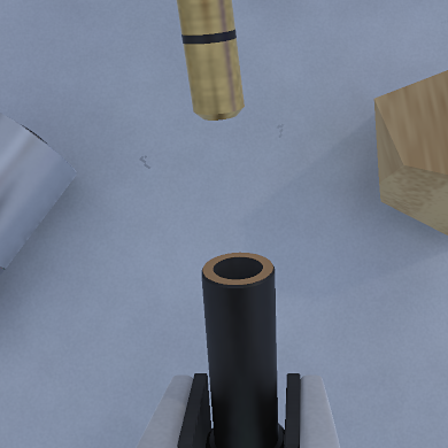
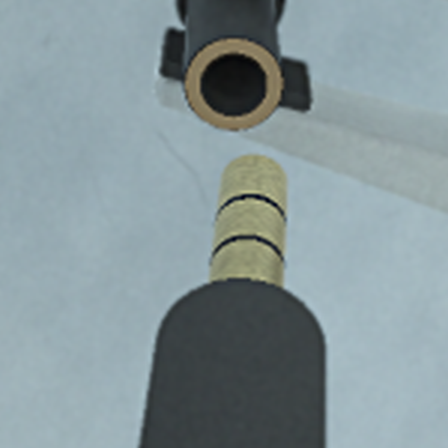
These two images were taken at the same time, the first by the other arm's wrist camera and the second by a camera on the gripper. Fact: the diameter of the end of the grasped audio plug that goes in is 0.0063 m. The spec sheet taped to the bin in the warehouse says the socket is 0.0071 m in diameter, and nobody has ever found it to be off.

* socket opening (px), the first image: (238, 268)
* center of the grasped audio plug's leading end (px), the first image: (220, 116)
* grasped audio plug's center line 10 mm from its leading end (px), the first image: (208, 31)
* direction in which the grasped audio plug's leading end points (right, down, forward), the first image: [0.08, 0.90, 0.43]
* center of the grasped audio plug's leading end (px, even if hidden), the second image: (254, 180)
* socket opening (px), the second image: (233, 85)
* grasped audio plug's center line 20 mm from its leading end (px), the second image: (245, 288)
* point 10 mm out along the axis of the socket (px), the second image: (235, 118)
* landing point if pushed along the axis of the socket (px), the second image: (249, 99)
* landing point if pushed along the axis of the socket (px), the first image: (229, 274)
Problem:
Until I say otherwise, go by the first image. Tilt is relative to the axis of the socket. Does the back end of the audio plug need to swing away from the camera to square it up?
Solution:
No
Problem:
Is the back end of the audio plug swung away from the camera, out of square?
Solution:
Yes
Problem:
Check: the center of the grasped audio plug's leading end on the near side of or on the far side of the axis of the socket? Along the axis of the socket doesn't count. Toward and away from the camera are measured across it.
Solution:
near side
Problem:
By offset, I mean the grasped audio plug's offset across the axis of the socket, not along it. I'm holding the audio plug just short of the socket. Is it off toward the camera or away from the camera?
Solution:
It's off toward the camera.
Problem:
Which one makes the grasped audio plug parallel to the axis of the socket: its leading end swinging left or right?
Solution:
left
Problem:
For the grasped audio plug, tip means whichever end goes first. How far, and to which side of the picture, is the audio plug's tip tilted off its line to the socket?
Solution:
4° to the right
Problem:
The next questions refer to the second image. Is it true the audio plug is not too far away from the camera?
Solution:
No
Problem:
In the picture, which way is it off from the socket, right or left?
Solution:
right
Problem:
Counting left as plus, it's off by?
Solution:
-2 mm
